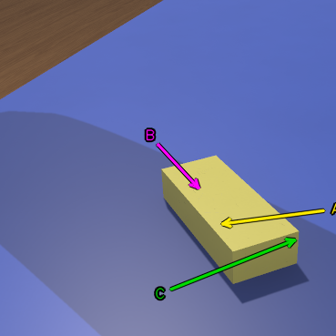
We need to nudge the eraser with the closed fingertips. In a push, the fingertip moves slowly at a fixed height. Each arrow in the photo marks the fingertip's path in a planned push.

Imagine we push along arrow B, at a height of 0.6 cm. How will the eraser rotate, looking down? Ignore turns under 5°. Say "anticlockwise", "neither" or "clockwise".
neither
